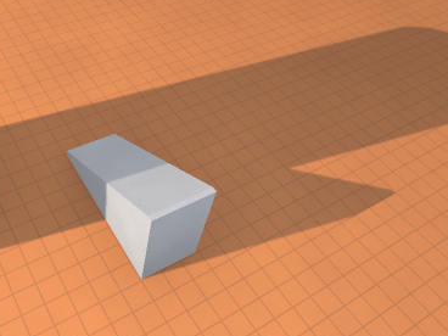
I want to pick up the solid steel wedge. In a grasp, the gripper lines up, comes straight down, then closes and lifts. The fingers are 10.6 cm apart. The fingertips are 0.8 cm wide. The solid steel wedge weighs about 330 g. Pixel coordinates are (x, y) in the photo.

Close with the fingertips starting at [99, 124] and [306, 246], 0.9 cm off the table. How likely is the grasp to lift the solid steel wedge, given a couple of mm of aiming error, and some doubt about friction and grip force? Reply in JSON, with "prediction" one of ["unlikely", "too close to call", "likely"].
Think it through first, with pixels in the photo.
Way in: clear.
The fingers overlap it by 0.5 cm from their tips.
They meet a corner or a slope.
That's too steep for friction to hold.
Answer: {"prediction": "unlikely"}
